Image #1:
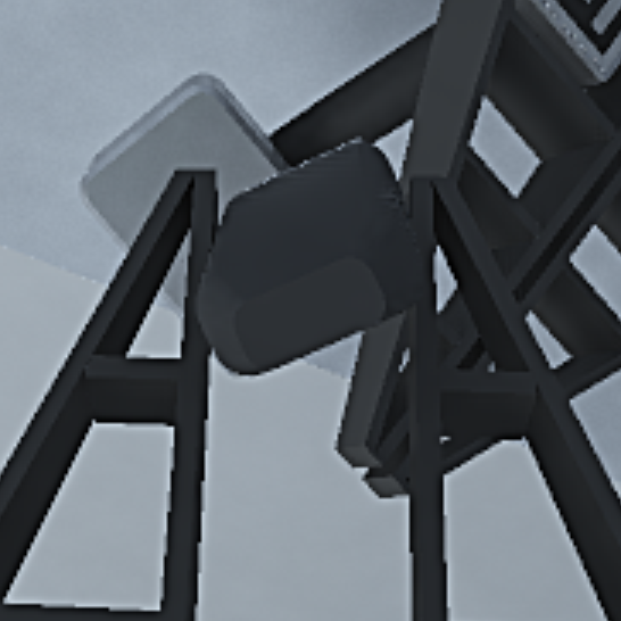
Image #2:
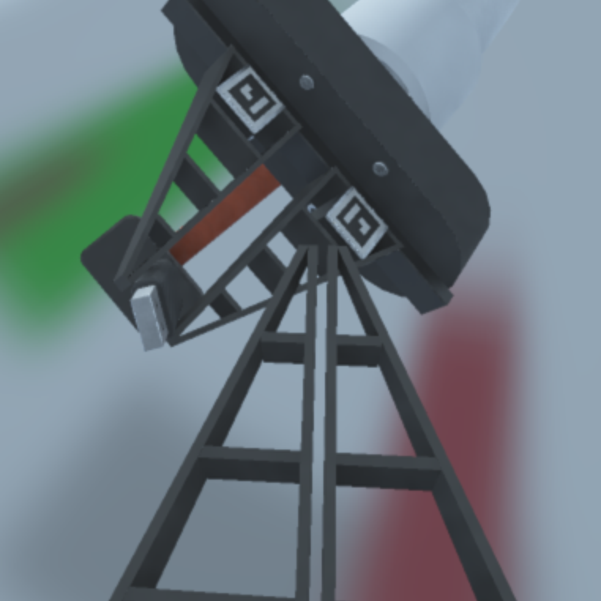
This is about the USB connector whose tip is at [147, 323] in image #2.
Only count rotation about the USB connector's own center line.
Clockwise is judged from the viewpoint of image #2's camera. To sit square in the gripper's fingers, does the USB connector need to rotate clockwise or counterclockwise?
Counterclockwise
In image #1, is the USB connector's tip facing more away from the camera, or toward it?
Away
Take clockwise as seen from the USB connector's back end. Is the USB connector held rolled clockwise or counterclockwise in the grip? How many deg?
Counterclockwise, 26 degrees
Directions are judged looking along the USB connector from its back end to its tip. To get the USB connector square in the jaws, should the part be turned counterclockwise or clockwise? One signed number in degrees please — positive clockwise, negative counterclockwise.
26
